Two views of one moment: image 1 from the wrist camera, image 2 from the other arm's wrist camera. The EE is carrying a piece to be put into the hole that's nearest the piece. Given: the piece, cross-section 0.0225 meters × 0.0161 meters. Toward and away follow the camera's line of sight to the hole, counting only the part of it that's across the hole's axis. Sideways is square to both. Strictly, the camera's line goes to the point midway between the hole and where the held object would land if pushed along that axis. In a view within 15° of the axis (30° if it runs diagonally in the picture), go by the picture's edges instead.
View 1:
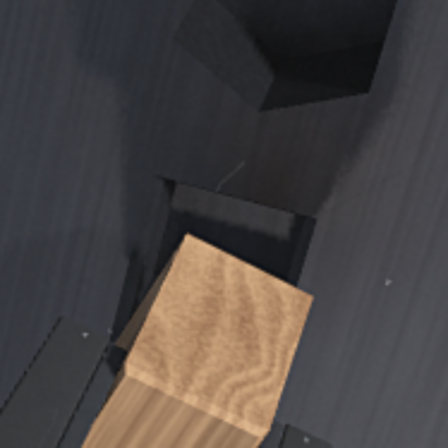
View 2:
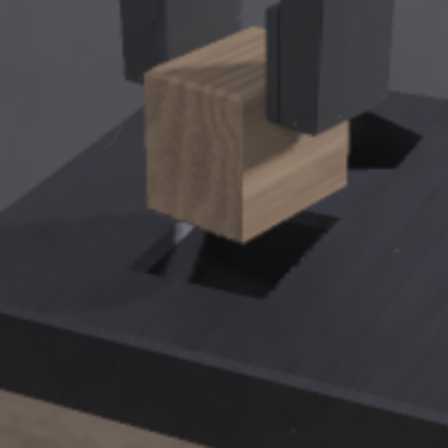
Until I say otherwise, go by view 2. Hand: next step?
Turn the piece 15 degrees counterclockwise, as seen from its back end. Shift the piece 2 mm left and 1 mm farther from the camera. Then guide it straight in.
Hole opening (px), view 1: (211, 281)
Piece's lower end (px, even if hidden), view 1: (208, 326)
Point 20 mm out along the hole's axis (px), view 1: (153, 415)
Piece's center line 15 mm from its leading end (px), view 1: (164, 431)
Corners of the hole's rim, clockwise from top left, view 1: (160, 186), (302, 225), (259, 371), (122, 336)
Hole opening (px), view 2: (236, 242)
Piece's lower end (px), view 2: (248, 200)
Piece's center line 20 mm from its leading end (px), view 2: (247, 59)
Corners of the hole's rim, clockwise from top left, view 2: (140, 266), (215, 197), (327, 219), (259, 293)
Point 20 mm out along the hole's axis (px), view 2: (235, 106)
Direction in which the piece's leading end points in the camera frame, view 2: [0.04, 0.94, 0.35]
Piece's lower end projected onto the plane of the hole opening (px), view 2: (248, 245)
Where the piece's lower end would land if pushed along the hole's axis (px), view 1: (225, 285)
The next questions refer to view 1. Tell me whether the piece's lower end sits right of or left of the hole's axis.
Right
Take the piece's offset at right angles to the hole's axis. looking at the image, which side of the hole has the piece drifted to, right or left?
right
